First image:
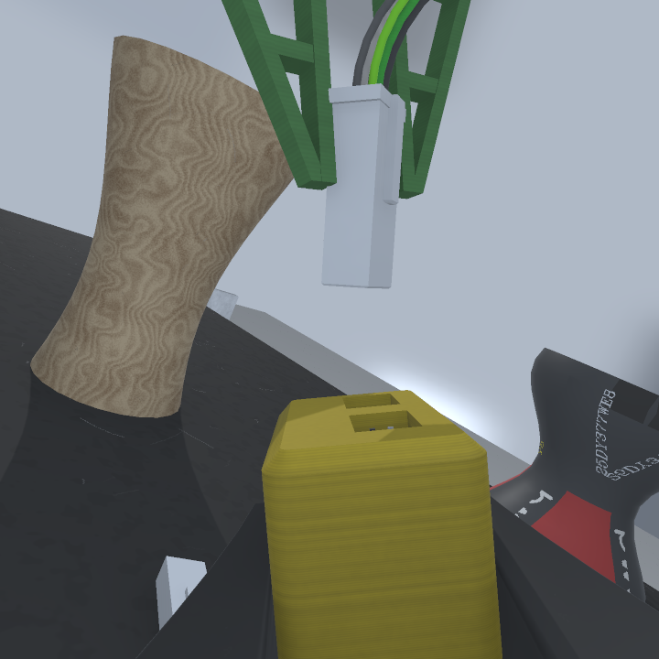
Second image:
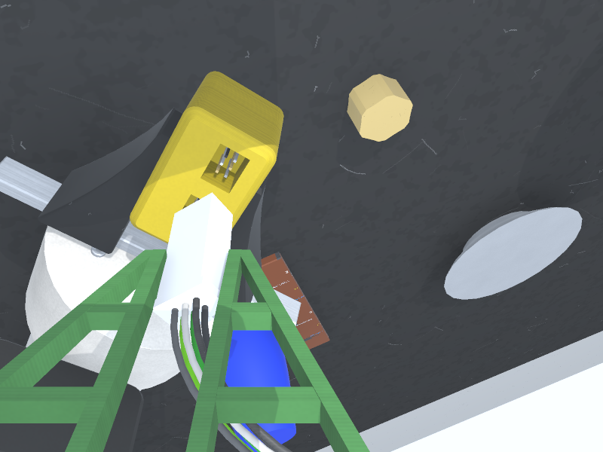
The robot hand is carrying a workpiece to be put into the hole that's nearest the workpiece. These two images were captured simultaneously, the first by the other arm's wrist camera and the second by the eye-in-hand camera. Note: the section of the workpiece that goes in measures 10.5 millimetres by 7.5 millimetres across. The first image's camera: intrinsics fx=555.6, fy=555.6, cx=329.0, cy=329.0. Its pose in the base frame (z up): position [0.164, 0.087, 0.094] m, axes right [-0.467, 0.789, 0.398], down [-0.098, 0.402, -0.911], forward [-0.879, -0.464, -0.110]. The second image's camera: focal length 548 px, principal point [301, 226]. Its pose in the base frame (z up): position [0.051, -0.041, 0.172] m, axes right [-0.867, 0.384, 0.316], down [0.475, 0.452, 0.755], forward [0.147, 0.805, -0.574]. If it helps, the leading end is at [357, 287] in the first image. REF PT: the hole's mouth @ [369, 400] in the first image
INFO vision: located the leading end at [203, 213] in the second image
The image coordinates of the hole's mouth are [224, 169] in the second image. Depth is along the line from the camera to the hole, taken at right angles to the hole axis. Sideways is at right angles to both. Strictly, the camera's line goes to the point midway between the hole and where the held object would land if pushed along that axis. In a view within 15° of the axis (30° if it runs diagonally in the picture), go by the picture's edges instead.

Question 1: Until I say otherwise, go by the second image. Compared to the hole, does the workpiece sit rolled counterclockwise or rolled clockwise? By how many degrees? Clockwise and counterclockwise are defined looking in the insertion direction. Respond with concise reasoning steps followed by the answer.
Across its leading end, its midline runs from [185, 223] to [222, 203]
Matched to the hole, that would run from [194, 229] to [214, 197]
So it's rolled about 26° clockwise
So: clockwise, 26°
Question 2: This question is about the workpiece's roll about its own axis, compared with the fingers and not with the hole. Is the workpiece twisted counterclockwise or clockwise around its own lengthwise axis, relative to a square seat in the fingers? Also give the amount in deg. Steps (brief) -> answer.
Across its leading end, its midline runs from [185, 223] to [222, 203]
Square in the fingers, that would run from [180, 214] to [227, 212]
So it's rolled about 32° counterclockwise
So: counterclockwise, 32°
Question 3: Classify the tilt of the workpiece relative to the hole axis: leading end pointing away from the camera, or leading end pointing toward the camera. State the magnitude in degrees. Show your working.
Leading end at [203, 213]
20 mm back along its center line: [194, 276]
If it were straight, that would be at [184, 266]
The difference has a component of 7.2 px away from the camera
At about 4.01 px/mm, that's 7.2 / 4.01 = 1.8 mm
Its tail end leans asin(1.8 / 20) = 5° that way, so its leading end points toward the camera
So: toward, 5°
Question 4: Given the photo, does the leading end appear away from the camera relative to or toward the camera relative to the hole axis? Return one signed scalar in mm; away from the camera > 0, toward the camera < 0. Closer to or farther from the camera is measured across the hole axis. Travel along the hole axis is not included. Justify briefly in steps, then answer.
The second image: leading end at [203, 213], hole at [224, 169]
The first image: leading end at [357, 287], hole at [369, 400]
Let g be the gap along the axis, d the offset away from the second image's camera, and s the offset to the right in the second image
s ≈ -1.1 mm
In the second image it looks 10.9 mm out along the axis: 0.47 g + 0.88 d + 0.01 s = 10.9
In the first image it looks 17.6 mm out along the axis: 0.99 g - 0.16 d + 0.04 s = 17.6
Solving: g = 18.3 mm, d = 2.7 mm
So: +2.7
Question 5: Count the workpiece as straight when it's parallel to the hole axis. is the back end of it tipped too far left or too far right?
right
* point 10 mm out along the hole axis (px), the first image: [364, 339]
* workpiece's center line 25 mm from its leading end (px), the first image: [367, 121]
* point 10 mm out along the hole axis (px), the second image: [218, 188]
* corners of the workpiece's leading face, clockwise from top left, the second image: [174, 212], [212, 191], [232, 214], [196, 233]
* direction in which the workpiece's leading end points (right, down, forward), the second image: [-0.05, -0.64, 0.77]
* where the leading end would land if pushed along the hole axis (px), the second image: [217, 176]
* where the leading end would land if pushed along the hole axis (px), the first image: [367, 403]
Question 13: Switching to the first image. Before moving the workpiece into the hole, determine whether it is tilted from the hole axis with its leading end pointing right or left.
left
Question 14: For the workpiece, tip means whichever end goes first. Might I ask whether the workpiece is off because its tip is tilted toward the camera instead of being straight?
No
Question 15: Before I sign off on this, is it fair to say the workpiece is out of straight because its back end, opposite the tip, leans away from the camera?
No
